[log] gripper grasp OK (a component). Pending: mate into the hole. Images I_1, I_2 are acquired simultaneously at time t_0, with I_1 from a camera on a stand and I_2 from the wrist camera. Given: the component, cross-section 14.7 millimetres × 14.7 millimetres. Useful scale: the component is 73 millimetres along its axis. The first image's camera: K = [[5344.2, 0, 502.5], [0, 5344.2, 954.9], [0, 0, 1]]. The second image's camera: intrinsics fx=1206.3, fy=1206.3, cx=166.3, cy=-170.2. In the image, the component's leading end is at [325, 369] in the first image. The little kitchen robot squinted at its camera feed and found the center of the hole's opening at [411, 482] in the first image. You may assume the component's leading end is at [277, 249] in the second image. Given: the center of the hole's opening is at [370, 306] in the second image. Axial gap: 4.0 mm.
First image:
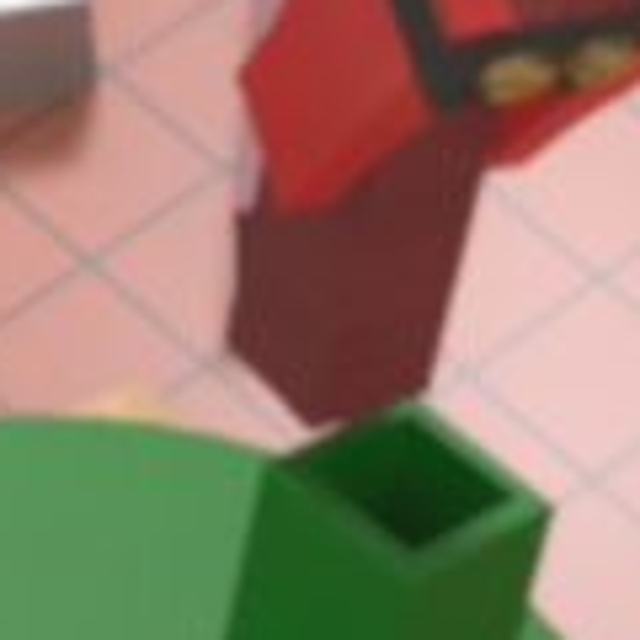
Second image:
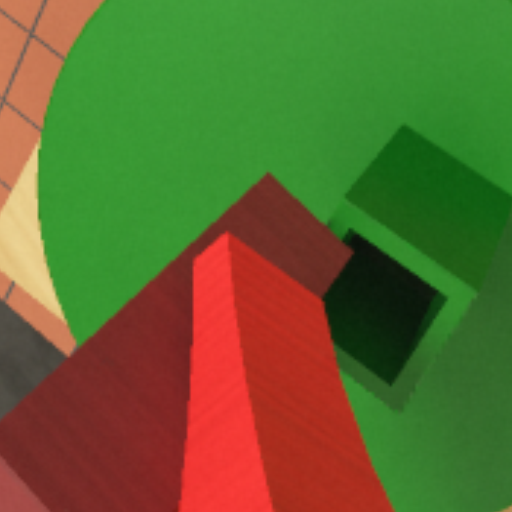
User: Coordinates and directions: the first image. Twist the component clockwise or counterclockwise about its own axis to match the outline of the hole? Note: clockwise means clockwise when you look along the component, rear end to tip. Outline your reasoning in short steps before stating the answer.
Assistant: Across its tip, its midline runs from [264, 389] to [385, 350]
Matched to the hole, that would run from [272, 396] to [377, 343]
So it's rolled about 9° clockwise
Answer: Counterclockwise
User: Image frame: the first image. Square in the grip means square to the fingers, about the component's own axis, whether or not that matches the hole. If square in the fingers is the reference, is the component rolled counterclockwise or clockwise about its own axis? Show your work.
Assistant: Across its tip, its midline runs from [264, 389] to [385, 350]
Square in the fingers, that would run from [259, 383] to [390, 356]
So it's rolled about 7° counterclockwise
Answer: Counterclockwise
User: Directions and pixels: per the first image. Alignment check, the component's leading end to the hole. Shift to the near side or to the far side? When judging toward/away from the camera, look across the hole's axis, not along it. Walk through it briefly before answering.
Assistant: The first image: tip at [325, 369], hole at [411, 482]
The second image: tip at [277, 249], hole at [370, 306]
Let g be the gap along the axis, d the offset away from the first image's camera, and s the offset to the right in the first image
s ≈ -10.7 mm
In the first image it looks 8.5 mm out along the axis: 0.77 g + 0.63 d + 0.01 s = 8.5
In the second image it looks 0.8 mm out along the axis: 0.44 g - 0.74 d - 0.51 s = 0.8
Solving: g = 4.1 mm, d = 8.7 mm
Answer: Near side
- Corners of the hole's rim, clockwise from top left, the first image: [303, 466], [410, 412], [517, 497], [412, 554]
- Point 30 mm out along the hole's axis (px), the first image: [472, 239]
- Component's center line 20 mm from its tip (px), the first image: [363, 208]
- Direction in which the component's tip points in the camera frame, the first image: [-0.20, 0.69, 0.70]
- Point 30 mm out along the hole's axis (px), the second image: [307, 413]
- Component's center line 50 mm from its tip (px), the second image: [119, 431]
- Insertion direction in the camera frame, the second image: [0.38, -0.02, 0.92]
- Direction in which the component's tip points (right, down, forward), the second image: [0.38, -0.02, 0.92]
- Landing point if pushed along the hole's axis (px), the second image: [286, 239]
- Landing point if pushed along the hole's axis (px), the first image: [318, 401]
